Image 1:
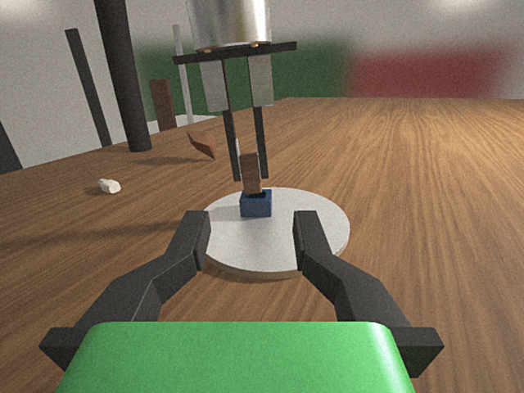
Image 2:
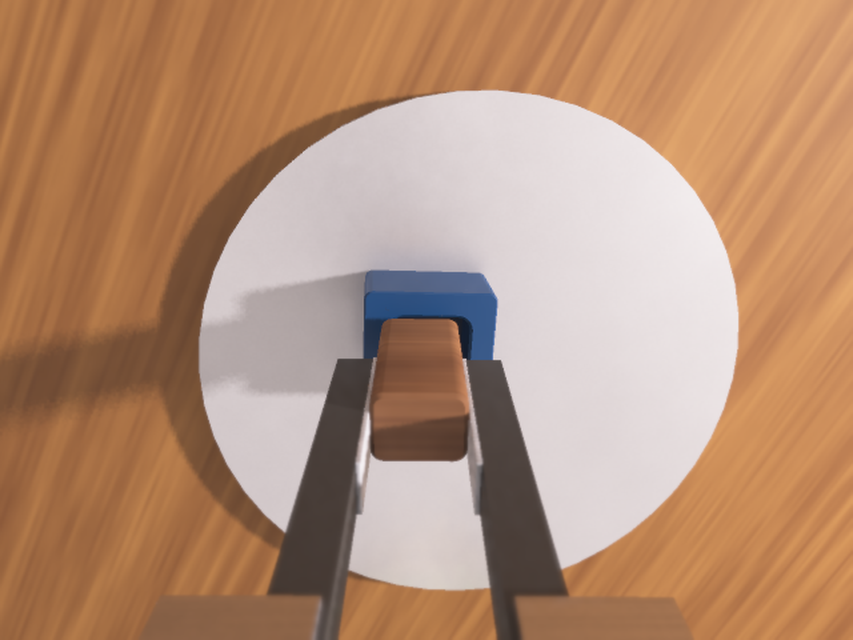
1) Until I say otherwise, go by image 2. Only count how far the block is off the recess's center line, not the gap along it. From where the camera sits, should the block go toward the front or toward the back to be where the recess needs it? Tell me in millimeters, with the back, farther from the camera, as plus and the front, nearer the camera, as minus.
+2.4 mm
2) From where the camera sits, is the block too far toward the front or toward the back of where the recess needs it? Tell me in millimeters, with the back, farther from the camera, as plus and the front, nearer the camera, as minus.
-2.4 mm
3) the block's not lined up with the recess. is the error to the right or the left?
to the left
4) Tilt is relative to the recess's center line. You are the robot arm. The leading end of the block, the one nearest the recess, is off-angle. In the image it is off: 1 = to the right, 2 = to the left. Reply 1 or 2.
1
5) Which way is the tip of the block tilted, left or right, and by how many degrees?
Right, 4 degrees
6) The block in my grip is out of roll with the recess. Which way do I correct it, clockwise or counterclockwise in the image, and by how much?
Clockwise, by 2°.
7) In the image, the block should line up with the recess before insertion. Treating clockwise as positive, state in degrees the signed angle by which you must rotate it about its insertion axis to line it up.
+2°
